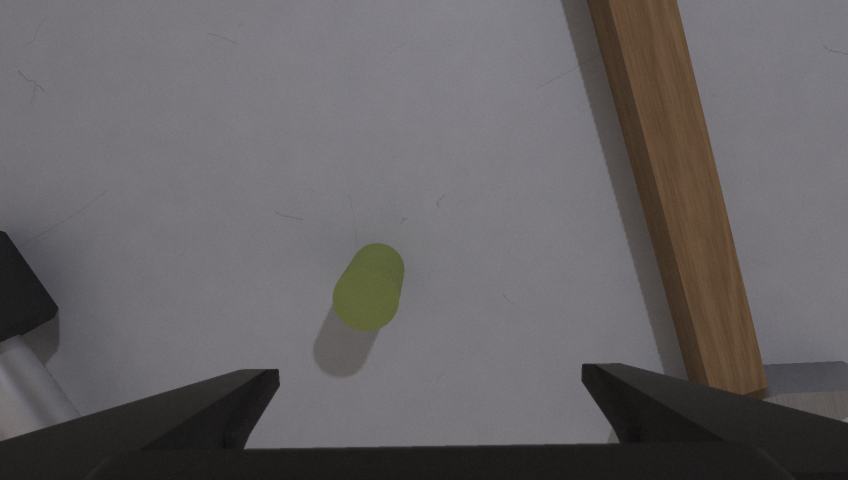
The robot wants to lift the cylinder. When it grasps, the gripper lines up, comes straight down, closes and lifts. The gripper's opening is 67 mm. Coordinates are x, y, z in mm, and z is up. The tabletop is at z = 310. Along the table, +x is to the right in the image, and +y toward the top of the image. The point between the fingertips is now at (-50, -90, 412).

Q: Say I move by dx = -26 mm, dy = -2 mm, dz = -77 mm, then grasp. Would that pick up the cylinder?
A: Yes.

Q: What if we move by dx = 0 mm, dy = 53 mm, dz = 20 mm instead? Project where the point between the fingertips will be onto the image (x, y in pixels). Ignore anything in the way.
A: (431, 125)

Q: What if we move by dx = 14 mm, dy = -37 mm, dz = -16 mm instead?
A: (480, 475)

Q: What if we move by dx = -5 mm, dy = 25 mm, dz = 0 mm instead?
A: (406, 265)

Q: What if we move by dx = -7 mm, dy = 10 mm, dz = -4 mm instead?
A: (398, 323)

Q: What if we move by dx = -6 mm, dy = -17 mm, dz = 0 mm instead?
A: (405, 442)

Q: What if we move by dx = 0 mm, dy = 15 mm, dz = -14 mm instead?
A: (429, 291)

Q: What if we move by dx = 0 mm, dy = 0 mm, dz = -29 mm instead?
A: (429, 327)
